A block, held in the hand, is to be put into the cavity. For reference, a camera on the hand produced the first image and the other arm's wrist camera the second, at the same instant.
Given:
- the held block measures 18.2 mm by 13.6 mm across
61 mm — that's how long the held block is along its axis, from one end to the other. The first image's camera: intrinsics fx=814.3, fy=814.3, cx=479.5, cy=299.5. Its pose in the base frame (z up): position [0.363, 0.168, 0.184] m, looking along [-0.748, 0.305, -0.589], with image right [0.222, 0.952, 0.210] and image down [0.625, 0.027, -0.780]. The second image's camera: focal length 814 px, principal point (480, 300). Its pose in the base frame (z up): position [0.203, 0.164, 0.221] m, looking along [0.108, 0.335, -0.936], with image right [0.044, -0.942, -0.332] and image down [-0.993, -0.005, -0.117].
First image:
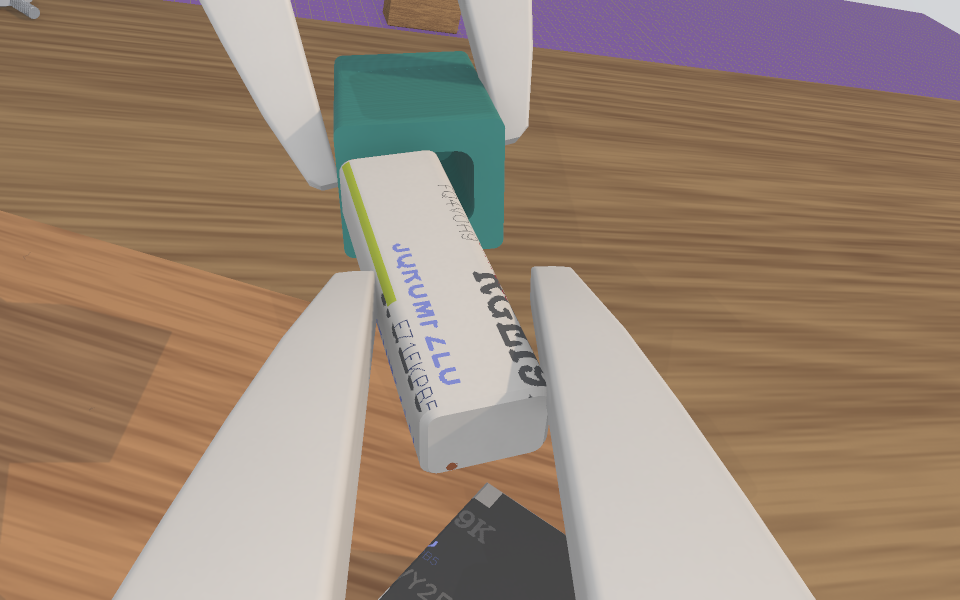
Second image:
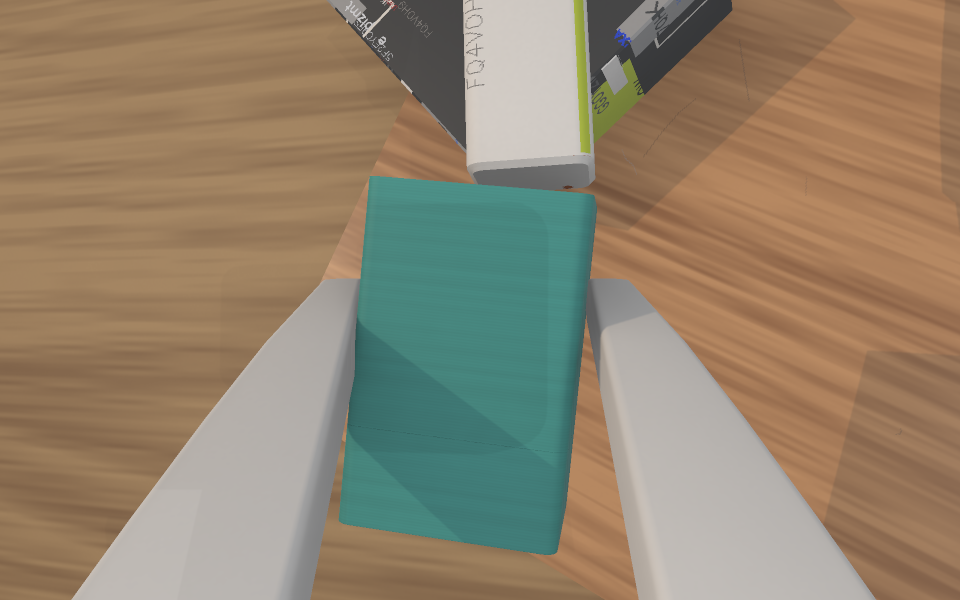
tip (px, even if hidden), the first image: (389, 183)
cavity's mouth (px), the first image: (422, 190)
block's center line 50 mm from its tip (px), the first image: (465, 376)
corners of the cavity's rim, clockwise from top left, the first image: (367, 155), (474, 150), (474, 223), (373, 230)
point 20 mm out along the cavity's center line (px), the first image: (433, 237)
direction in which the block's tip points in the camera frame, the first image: [-0.29, -0.65, 0.70]
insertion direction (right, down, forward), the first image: [-0.15, -0.51, 0.85]
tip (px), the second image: (532, 179)
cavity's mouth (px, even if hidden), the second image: (491, 193)
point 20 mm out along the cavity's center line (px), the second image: (504, 60)
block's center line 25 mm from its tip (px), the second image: (527, 21)
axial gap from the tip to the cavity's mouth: 2.3 mm
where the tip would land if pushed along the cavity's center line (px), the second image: (531, 195)
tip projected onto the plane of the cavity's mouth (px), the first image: (388, 179)
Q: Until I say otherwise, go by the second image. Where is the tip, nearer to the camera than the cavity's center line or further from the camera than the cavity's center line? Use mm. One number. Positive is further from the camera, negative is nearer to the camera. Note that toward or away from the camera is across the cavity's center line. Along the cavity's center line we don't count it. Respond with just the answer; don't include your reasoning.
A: -3.6
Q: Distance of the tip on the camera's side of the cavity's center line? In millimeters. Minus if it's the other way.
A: 3.6
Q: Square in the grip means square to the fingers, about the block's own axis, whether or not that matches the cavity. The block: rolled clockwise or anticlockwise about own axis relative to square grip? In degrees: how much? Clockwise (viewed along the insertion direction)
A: clockwise, 3 degrees
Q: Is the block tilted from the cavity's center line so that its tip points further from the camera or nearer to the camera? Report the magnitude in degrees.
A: nearer, 12 degrees
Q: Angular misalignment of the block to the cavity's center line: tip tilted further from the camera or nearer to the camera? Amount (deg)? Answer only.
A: nearer, 12 degrees
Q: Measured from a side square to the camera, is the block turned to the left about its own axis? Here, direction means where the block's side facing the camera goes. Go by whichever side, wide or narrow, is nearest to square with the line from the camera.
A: yes
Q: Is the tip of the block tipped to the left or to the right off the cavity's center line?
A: right
